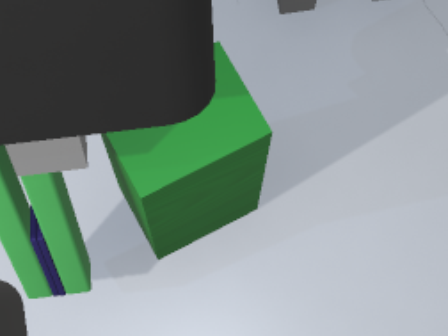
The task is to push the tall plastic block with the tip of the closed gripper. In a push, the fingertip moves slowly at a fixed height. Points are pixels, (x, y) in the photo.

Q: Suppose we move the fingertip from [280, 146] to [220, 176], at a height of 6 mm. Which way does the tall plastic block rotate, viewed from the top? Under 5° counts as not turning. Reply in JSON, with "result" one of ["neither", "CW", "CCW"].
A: {"result": "neither"}
